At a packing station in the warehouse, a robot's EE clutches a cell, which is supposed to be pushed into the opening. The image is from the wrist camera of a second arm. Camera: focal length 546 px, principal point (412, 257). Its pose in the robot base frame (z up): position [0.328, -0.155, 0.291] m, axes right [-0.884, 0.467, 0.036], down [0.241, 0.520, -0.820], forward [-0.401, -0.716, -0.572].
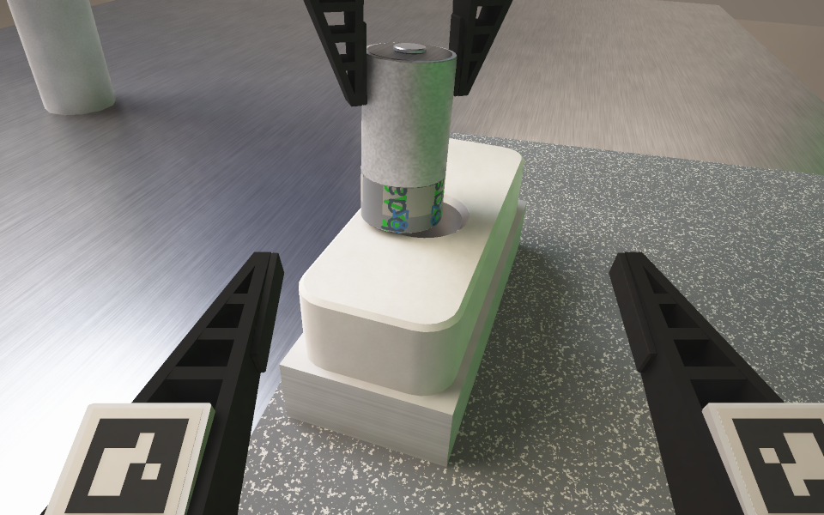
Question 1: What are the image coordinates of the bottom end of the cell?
(401, 214)
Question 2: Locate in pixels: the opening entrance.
(422, 212)
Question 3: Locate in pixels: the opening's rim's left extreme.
(381, 210)
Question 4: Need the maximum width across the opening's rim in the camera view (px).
81 px
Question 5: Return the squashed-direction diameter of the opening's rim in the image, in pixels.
41 px
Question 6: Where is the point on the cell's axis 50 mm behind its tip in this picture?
(409, 51)
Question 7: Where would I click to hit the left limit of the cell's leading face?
(360, 211)
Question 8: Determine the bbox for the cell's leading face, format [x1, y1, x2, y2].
[360, 196, 441, 234]
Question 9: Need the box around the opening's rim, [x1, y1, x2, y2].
[381, 193, 462, 234]
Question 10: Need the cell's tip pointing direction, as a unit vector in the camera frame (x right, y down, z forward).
[-0.06, 0.85, 0.52]
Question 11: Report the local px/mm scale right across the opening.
3.1
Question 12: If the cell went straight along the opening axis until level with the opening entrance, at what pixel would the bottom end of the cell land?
(401, 216)
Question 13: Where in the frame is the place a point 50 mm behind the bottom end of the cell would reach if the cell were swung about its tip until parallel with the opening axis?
(405, 53)
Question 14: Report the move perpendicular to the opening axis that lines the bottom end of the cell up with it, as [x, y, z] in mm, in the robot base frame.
[-7.5, 0.4, 0.0]
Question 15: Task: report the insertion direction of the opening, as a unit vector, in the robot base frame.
[0.00, 0.00, -1.00]
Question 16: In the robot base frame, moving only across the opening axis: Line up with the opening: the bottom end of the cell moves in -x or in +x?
-x
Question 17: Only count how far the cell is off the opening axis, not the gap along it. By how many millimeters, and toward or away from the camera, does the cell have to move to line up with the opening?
3.3 mm away from the camera.
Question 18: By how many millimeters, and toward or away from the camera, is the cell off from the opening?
3.3 mm toward the camera.
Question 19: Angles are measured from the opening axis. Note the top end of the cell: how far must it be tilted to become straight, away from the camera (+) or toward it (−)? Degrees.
-3°
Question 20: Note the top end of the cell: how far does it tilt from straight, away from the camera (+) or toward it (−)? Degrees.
3°
